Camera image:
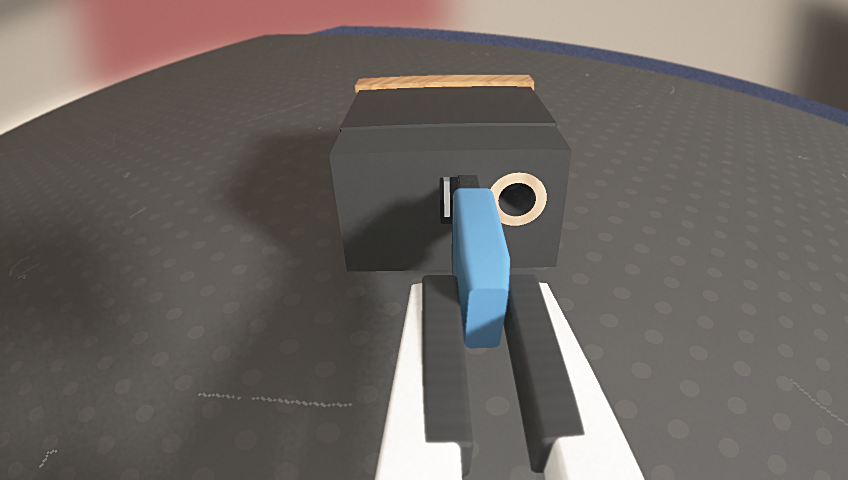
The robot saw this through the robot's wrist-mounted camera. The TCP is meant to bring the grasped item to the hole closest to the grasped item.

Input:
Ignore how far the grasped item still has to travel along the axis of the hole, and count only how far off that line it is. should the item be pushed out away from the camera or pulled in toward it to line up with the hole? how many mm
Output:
pushed out away from the camera, 1 mm

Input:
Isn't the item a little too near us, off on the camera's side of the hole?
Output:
Yes

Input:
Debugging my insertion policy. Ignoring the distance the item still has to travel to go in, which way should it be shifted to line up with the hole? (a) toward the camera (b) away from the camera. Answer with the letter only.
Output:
b

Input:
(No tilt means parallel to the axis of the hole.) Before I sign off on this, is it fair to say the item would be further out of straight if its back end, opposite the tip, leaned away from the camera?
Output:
Yes

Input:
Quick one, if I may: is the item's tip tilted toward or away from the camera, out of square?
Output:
Toward

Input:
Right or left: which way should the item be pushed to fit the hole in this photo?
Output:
It should be pushed to the left.

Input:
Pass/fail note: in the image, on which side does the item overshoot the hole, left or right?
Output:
Right

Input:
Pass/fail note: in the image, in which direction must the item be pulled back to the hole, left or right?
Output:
Left

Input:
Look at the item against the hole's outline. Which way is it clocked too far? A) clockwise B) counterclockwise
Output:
A

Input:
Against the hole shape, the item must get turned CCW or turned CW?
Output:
CCW

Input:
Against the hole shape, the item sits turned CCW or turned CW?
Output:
CW
